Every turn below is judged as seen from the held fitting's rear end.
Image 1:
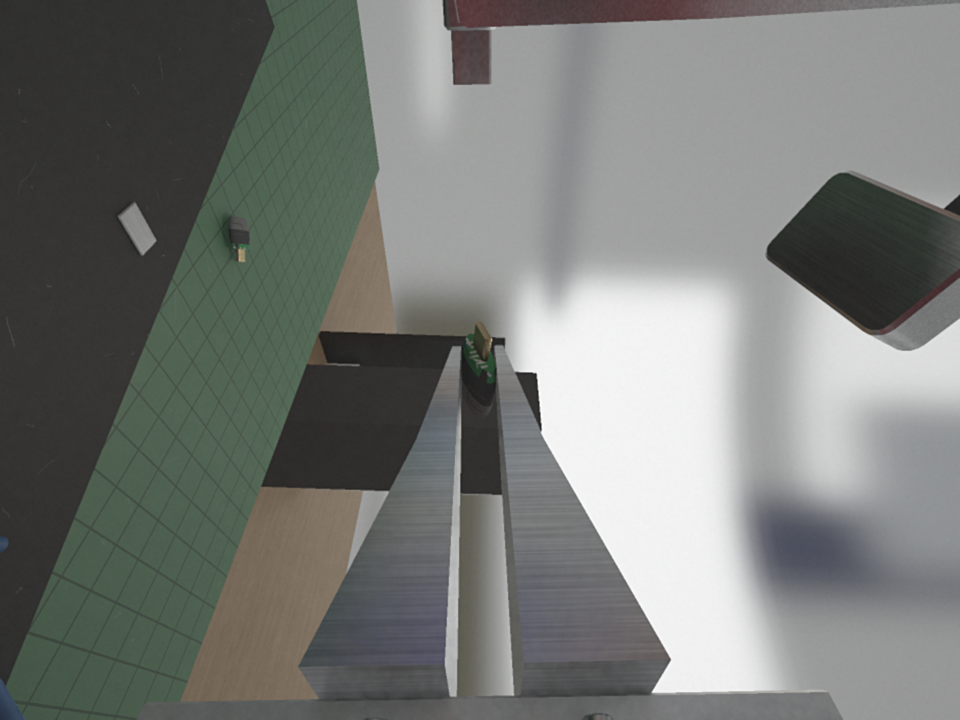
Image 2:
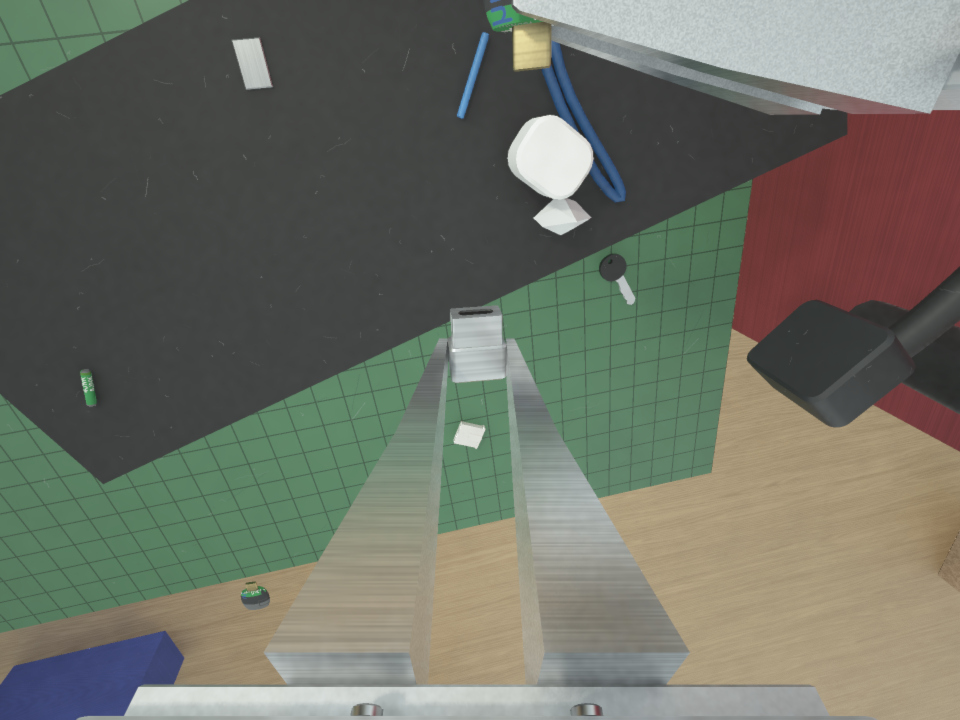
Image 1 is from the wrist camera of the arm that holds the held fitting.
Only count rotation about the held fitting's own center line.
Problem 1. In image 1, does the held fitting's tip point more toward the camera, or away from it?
Toward
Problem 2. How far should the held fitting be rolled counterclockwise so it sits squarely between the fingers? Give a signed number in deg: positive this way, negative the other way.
20.6
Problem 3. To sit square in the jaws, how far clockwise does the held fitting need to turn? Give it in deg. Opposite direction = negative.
-20.6
